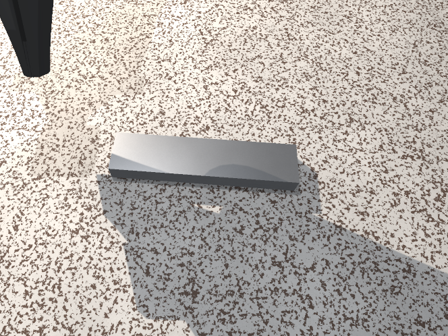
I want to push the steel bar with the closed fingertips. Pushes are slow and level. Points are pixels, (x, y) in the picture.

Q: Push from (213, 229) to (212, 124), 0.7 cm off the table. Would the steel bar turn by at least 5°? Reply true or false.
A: true
